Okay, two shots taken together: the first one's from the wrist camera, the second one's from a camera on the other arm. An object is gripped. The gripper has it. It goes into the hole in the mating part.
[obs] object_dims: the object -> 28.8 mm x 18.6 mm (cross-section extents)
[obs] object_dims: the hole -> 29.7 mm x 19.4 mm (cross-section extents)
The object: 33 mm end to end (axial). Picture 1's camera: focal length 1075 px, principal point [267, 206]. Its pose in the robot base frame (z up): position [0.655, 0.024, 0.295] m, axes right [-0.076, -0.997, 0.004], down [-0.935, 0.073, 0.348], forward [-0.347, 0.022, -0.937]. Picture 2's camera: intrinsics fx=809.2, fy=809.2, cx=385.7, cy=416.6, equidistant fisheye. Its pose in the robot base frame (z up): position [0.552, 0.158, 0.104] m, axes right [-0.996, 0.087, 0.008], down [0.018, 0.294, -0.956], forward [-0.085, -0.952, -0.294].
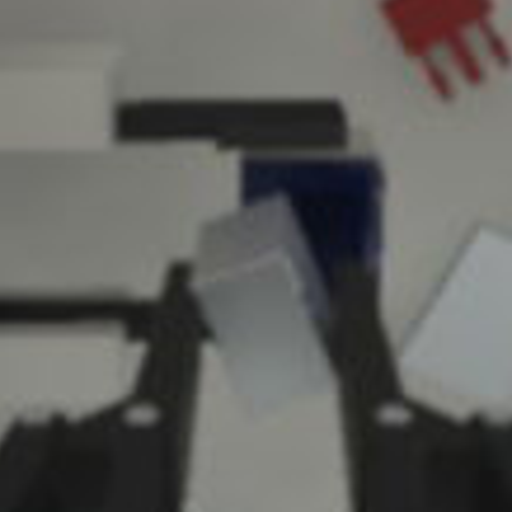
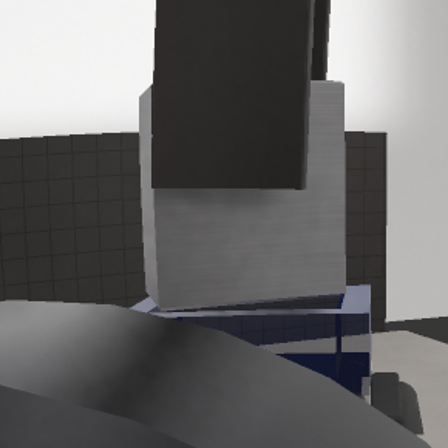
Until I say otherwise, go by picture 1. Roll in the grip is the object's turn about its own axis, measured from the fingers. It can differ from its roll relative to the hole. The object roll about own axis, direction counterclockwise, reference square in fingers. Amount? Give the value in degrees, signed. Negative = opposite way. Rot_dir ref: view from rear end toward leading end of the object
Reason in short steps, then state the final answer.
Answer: Across its leading end, its midline runs from [230, 280] to [306, 252]
Square in the fingers, that would run from [227, 266] to [309, 266]
So it's rolled about 22° counterclockwise
=> 22

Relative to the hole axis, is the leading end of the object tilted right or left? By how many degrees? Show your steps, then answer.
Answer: Leading end at [268, 266]
30 mm back along its center line: [266, 329]
If it were straight, that would be at [268, 328]
The difference has a component of 1.6 px left
At about 5.36 px/mm, that's 1.6 / 5.36 = 0.3 mm
Its rear end leans asin(0.3 / 30) = 1° that way, so its leading end points right
=> 1 degree right

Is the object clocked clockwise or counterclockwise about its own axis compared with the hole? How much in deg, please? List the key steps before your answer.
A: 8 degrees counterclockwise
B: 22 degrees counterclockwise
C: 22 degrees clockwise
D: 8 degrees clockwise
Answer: Across its leading end, its midline runs from [230, 280] to [306, 252]
Matched to the hole, that would run from [227, 266] to [309, 266]
So it's rolled about 22° counterclockwise
=> B

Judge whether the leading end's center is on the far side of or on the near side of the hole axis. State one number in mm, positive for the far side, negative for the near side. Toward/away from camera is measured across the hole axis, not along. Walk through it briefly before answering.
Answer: Picture 1: leading end at [268, 266], hole at [310, 262]
Picture 2: leading end at [241, 294], hole at [251, 299]
Let g be the gap along the axis, d the offset away from picture 1's camera, and s the offset to the right in picture 1
s ≈ -9.1 mm
In picture 1 it looks -0.1 mm out along the axis: 0.38 g + 0.92 d + 0.05 s = -0.1
In picture 2 it looks 0.9 mm out along the axis: 0.99 g - 0.02 d + 0.15 s = 0.9
Solving: g = 2.3 mm, d = -0.6 mm
=> -0.6

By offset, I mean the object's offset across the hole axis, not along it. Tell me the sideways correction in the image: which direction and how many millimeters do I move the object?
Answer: Right, 9.1 mm

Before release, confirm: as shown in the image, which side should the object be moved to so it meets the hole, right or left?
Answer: Right
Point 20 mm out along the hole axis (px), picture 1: [314, 301]
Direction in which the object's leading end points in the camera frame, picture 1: [0.01, -0.34, 0.94]
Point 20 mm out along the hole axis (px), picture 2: [247, 182]
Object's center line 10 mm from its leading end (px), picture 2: [239, 232]
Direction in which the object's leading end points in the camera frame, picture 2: [0.00, 0.95, 0.31]
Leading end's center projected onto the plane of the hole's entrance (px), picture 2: [242, 308]
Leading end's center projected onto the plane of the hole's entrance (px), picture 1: [268, 262]

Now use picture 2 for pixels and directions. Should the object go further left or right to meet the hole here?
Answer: right

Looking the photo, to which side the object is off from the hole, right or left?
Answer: Left
